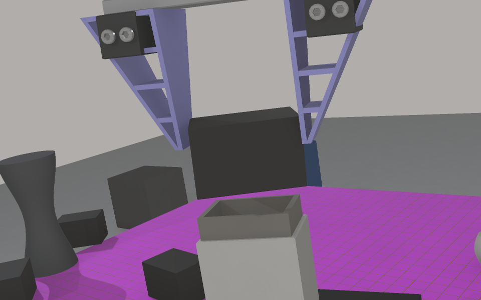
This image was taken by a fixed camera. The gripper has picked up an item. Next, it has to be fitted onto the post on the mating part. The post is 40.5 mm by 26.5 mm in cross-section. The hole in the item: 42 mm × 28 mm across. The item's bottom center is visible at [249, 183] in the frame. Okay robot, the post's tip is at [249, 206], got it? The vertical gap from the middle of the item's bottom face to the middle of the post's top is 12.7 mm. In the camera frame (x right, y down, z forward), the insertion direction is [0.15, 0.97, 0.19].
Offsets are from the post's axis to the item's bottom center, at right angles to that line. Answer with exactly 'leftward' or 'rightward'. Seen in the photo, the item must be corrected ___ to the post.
leftward
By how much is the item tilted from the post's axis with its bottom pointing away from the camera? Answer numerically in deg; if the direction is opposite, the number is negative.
+0.7
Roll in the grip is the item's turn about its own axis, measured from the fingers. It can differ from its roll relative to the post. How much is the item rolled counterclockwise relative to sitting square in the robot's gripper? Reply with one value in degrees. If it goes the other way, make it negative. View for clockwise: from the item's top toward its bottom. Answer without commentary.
+19.6
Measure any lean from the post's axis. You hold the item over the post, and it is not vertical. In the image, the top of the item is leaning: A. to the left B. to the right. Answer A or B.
B
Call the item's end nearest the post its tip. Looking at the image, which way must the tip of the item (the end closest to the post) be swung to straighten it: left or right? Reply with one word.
right
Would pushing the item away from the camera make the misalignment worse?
No
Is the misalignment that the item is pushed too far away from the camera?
No
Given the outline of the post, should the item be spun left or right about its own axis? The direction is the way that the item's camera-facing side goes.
left
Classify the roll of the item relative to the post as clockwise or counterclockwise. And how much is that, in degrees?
counterclockwise, 19.6°
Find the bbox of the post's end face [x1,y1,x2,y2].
[196, 194, 299, 218]
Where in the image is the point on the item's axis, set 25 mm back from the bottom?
[243, 125]
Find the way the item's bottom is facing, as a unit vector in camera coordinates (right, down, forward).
[0.11, 0.97, 0.20]
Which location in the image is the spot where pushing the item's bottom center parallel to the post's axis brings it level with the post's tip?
[254, 211]
